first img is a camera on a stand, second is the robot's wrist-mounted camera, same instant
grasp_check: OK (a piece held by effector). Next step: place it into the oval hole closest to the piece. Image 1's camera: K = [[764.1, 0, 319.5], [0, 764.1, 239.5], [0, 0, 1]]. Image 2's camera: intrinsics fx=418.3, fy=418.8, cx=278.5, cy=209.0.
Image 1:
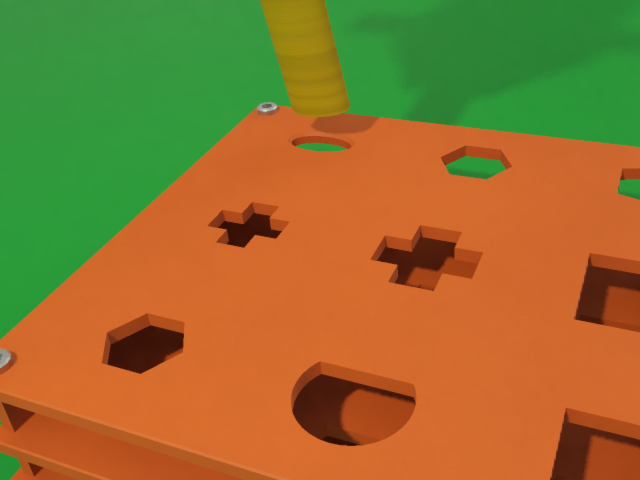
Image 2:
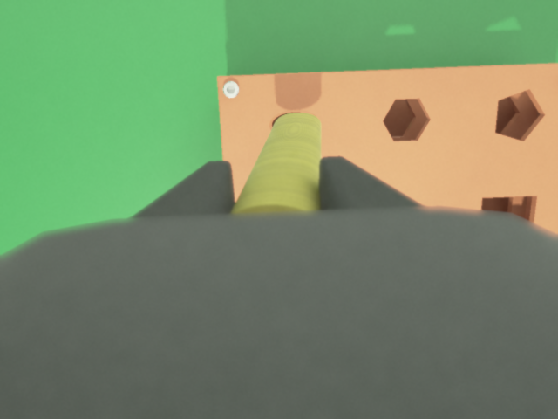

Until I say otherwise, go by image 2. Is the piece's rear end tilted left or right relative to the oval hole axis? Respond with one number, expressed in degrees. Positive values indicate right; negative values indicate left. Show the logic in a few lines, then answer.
Tip at (297, 124)
50 mm back along its center line: (288, 161)
If it were straight, that would be at (308, 135)
The difference has a component of 18.9 px left
At about 3.55 px/mm, that's 18.9 / 3.55 = 5.3 mm
Its rear end leans asin(5.3 / 50) = 6° that way, so its tip points right
=> -6

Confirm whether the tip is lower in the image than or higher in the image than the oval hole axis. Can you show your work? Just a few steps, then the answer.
Tip at (297, 124), oval hole at (294, 124)
Gap along the axis ≈ 10.7 mm
Pushed straight in, it lands at (296, 123)
Its miss has a component of 1.6 px up in the image
Scale that way ≈ 2.44 px/mm
Offset = 1.6 / 2.44 = 0.7 mm
=> higher

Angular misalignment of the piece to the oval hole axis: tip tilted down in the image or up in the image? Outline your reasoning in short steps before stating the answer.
Tip at (297, 124)
50 mm back along its center line: (288, 161)
If it were straight, that would be at (308, 135)
The difference has a component of 26.6 px down in the image
At about 3.57 px/mm, that's 26.6 / 3.57 = 7.5 mm
Its rear end leans asin(7.5 / 50) = 9° that way, so its tip points up in the image
=> up

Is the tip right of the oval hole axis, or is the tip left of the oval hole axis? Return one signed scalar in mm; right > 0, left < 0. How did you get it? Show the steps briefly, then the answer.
Tip at (297, 124), oval hole at (294, 124)
Gap along the axis ≈ 10.7 mm
Pushed straight in, it lands at (296, 123)
Its miss has a component of 1.6 px right
Scale that way ≈ 2.39 px/mm
Offset = 1.6 / 2.39 = 0.7 mm
=> 0.7
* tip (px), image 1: (321, 108)
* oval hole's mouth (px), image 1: (320, 141)
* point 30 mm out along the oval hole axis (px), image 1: (313, 45)
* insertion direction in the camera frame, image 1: [0.07, 0.82, 0.56]
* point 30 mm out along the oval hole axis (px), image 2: (298, 129)
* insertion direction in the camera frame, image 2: [-0.01, -0.26, 0.97]
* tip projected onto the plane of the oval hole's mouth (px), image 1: (323, 140)
